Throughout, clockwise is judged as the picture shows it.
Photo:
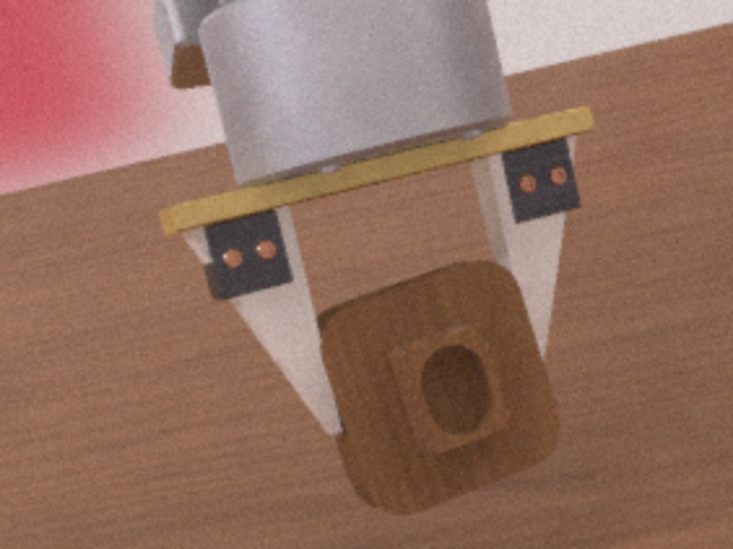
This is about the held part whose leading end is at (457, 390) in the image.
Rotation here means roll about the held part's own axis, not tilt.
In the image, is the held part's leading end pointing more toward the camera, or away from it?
toward
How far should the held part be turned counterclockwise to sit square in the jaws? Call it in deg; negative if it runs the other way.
-5
